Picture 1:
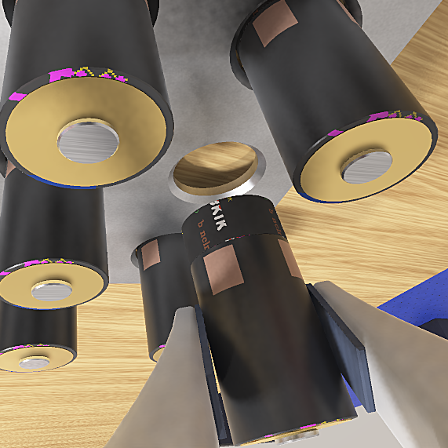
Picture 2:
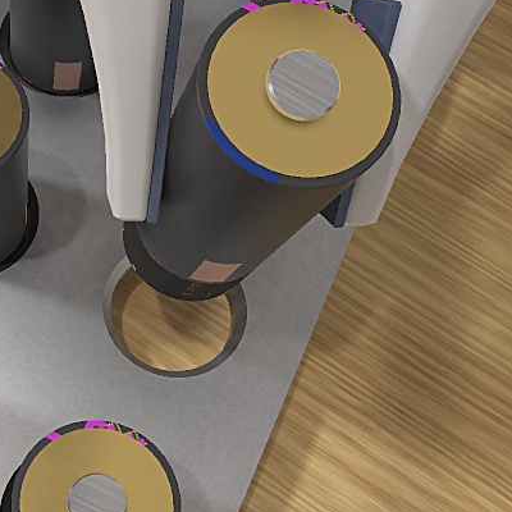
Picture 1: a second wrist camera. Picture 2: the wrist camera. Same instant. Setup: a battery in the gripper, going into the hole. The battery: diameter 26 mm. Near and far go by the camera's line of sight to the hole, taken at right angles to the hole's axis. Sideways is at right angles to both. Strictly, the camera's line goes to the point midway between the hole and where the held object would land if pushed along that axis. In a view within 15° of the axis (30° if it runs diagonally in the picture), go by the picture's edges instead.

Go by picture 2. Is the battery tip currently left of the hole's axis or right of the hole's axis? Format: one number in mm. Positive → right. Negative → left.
-4.6
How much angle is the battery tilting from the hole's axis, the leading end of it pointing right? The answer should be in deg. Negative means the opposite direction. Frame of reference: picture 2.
-4
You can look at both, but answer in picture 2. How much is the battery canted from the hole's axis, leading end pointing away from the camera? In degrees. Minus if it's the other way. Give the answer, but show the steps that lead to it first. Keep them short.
If it were straight, the battery would be seen about 29° from end-on
It's seen about 26° from end-on
Its back end leans 29 - 26 = 3° closer to the camera, so its leading end points farther from the camera
=> 3
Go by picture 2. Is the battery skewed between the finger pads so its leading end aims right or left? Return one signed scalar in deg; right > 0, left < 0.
-3
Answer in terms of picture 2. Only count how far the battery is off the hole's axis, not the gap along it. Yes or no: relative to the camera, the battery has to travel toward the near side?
Yes
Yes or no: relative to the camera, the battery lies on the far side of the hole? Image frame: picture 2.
Yes
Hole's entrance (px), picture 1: (217,175)
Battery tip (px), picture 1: (227,219)
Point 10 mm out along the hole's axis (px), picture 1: (224,201)
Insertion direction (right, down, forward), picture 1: [-0.13, -0.74, 0.66]
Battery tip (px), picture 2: (189,236)
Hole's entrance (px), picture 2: (174,307)
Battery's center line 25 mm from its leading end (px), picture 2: (232,178)
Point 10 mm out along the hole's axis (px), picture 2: (185,290)
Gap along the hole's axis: 20.2 mm
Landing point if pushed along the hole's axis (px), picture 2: (167,277)
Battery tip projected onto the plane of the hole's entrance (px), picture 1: (211,162)
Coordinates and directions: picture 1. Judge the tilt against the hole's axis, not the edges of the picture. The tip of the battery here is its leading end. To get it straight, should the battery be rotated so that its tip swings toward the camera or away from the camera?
Away from the camera
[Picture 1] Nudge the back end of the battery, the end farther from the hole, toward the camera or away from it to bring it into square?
Toward the camera
